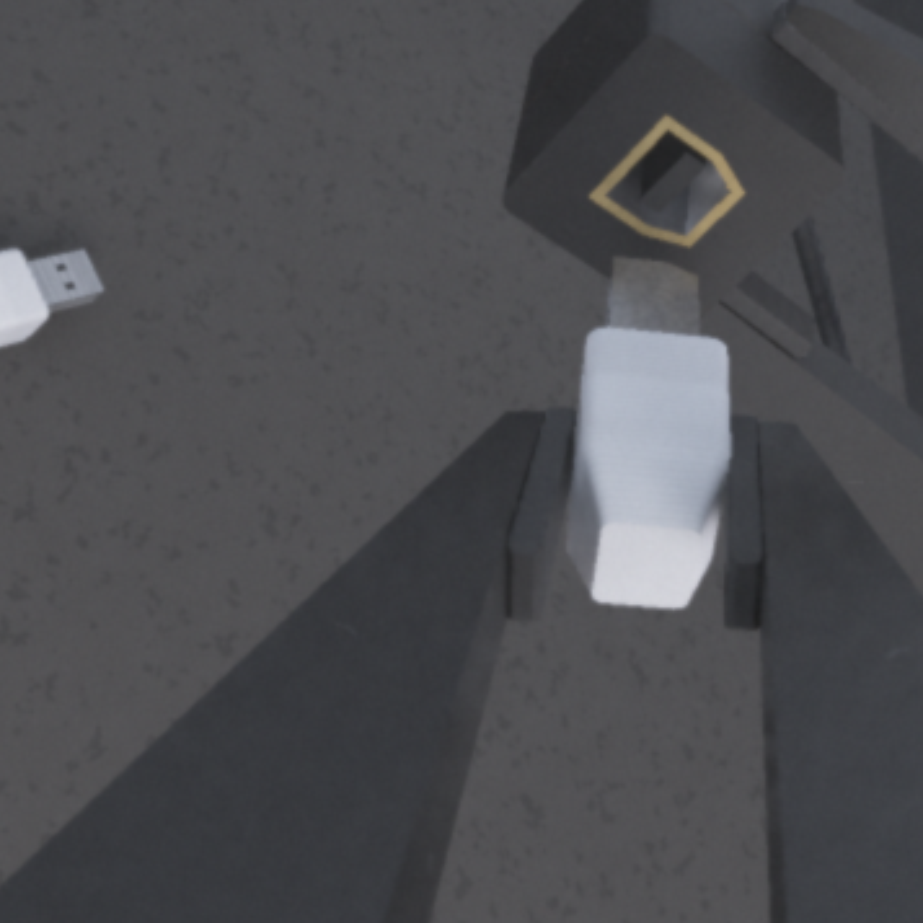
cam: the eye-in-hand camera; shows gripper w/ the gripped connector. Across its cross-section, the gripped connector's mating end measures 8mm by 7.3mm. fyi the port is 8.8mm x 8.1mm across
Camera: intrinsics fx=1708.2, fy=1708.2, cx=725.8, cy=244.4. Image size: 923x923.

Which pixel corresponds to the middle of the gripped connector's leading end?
[651, 296]
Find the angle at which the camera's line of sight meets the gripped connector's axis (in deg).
38.7°
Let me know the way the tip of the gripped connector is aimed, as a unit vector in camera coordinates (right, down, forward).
[-0.02, -0.60, 0.80]
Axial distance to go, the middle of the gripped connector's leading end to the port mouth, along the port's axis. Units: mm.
6.2 mm
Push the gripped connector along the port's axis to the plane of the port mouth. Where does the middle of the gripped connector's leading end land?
[654, 254]
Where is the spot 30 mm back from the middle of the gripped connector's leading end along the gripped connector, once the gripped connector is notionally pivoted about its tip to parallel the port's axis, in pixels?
[632, 546]
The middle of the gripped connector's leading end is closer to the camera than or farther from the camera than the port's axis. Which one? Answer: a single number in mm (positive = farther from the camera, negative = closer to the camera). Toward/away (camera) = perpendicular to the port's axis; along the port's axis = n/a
+7.1
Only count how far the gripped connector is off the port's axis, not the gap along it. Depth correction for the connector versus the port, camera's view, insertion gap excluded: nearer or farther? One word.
nearer
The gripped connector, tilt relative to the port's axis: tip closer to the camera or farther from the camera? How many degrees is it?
Closer, 2.4°
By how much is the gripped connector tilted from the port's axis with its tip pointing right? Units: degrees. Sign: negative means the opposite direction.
-2.0
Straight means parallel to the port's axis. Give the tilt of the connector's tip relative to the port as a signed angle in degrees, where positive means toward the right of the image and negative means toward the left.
-2.0°
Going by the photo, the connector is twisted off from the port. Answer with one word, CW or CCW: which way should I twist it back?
CW
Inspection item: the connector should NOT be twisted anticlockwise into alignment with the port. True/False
True
